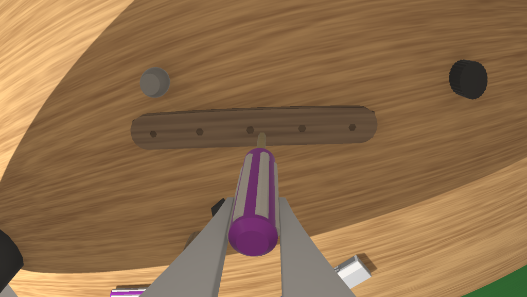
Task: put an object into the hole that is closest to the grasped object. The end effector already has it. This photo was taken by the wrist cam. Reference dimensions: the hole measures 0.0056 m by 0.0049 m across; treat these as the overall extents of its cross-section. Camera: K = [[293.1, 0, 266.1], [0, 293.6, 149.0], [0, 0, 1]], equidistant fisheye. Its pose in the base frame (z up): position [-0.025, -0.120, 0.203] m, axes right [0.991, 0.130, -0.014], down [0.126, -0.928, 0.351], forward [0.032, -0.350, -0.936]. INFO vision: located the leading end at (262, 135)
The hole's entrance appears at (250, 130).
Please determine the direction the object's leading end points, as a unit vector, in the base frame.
[0.00, 0.00, -1.00]
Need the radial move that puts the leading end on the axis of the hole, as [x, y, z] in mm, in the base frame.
[-8.6, 1.0, 0.0]
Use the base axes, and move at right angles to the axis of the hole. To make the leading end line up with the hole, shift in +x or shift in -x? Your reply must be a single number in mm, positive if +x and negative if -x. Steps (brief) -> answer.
Move right ≈ -8.6 mm, along [1.00, -0.03, 0.00]
Move away from the camera ≈ -0.7 mm, along [-0.03, -1.00, 0.00]
x: -8.6 × 1.0 + -0.7 × -0.03 = -8.6 mm
So: -8.6
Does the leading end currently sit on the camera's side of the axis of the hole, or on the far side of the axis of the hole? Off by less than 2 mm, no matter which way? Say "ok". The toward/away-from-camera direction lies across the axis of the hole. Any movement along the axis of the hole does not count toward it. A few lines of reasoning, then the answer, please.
Leading end at (262, 135), hole at (250, 130)
Gap along the axis ≈ 5.7 mm
Pushed straight in, it lands at (262, 133)
Its miss has a component of 1.0 px away from the camera
Scale that way ≈ 1.38 px/mm
Offset = 1.0 / 1.38 = 0.7 mm
So: ok
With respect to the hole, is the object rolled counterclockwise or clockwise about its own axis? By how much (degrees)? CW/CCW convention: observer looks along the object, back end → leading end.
Hard to tell from this view: somewhere between 19 degrees clockwise and 13 degrees counterclockwise. I'd look again from closer, or from another side.
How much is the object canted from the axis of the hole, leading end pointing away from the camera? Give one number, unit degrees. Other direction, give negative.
0
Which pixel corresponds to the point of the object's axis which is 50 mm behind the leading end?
(259, 165)
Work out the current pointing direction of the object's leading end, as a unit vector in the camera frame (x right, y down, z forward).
[0.01, -0.35, 0.94]
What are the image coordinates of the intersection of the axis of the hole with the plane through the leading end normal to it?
(249, 132)
